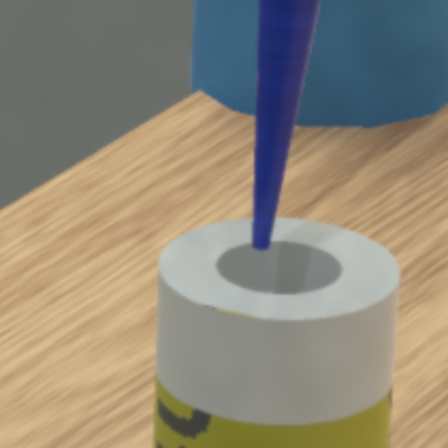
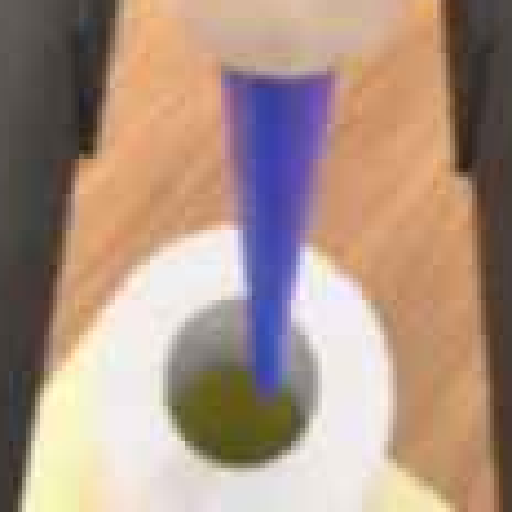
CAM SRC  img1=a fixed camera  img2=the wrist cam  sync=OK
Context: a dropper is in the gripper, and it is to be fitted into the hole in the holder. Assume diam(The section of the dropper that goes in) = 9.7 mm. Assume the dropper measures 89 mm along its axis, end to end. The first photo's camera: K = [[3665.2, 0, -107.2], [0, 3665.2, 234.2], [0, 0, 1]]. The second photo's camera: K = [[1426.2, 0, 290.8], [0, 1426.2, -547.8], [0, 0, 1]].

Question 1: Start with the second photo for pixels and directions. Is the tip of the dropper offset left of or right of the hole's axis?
right
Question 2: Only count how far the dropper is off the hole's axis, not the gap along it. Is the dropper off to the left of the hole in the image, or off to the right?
It's off to the right.
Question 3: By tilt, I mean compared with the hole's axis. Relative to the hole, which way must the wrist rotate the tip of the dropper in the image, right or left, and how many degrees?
Left, 4 degrees
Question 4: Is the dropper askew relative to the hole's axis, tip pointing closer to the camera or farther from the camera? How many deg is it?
closer, 2°
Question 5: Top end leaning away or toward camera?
away
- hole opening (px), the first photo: (278, 267)
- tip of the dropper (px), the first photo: (260, 246)
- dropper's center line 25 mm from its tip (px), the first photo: (285, 31)
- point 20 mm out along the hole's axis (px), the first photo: (287, 93)
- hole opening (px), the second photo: (241, 379)
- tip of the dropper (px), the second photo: (266, 377)
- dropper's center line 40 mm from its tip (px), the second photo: (278, 75)
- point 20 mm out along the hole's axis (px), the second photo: (259, 256)
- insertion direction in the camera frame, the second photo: [-0.09, 0.83, 0.55]
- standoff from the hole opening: 2.2 mm
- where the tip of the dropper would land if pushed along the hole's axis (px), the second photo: (264, 389)
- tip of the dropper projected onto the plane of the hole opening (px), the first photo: (259, 264)
